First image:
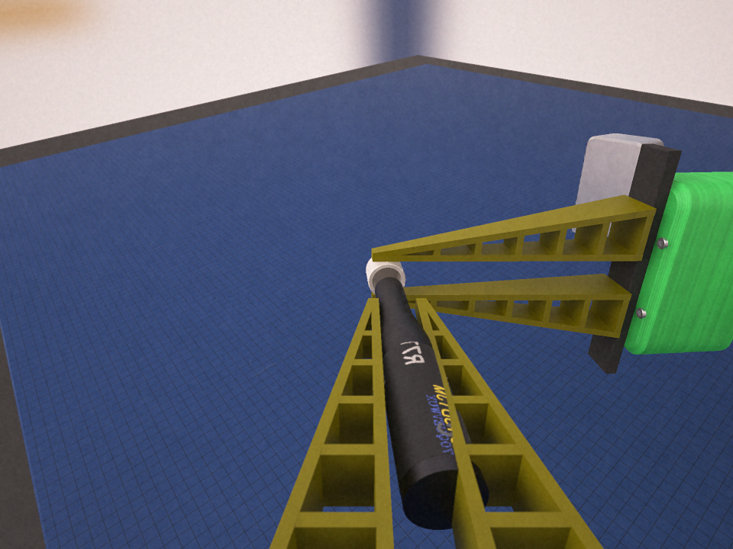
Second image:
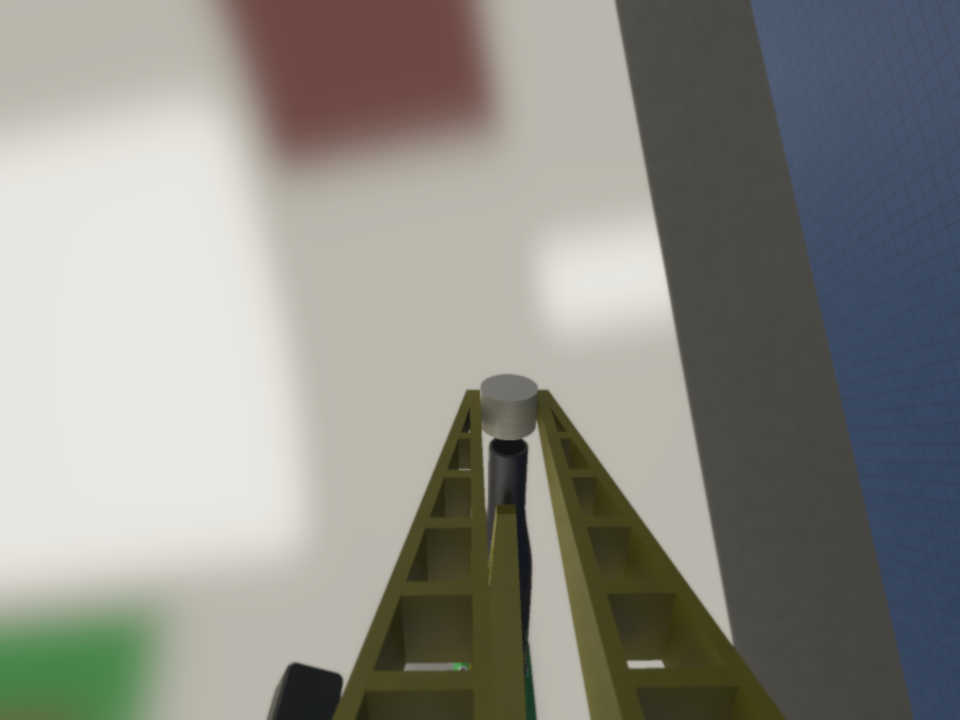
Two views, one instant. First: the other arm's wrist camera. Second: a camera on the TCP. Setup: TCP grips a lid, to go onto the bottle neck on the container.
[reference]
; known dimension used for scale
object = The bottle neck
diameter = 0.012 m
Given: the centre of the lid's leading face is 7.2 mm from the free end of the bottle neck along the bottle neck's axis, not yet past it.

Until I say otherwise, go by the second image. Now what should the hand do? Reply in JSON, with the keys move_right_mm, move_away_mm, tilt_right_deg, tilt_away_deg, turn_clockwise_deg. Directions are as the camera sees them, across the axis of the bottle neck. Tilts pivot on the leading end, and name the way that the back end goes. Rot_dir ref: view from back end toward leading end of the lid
{"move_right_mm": 0.4, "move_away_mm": 0.2, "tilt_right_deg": 0, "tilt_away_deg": 0, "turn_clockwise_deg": 0}
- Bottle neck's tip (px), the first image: [388, 289]
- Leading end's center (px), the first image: [387, 281]
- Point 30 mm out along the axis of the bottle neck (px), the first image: [381, 261]
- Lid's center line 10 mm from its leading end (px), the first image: [384, 271]
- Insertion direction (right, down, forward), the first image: [0.08, 0.43, -0.90]
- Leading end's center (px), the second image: [507, 425]
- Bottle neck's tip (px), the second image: [508, 445]
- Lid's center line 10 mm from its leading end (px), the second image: [508, 395]
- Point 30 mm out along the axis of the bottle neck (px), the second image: [511, 354]
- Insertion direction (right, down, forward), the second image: [-0.01, 0.90, 0.43]
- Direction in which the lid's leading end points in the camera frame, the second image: [-0.01, 0.90, 0.43]
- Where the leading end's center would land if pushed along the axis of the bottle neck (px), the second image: [507, 445]
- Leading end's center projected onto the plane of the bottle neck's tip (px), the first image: [389, 288]
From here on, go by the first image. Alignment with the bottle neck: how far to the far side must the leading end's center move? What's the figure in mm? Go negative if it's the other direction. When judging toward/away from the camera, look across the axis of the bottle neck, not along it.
0
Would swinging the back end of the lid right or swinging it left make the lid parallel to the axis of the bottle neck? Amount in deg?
0 degrees
